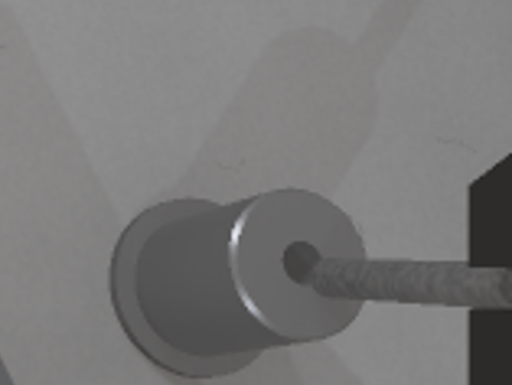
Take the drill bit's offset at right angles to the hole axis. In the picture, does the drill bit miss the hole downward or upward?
It misses downward in the picture.
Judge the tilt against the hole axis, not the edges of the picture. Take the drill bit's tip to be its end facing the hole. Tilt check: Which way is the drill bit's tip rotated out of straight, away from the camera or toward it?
The tip is rotated 11.5° away from the camera.
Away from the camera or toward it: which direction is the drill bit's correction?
Toward the camera.
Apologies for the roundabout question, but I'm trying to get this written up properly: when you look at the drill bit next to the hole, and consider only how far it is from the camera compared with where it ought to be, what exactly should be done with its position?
Move it closer to the camera
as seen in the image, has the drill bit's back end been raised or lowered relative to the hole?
it's been lowered.
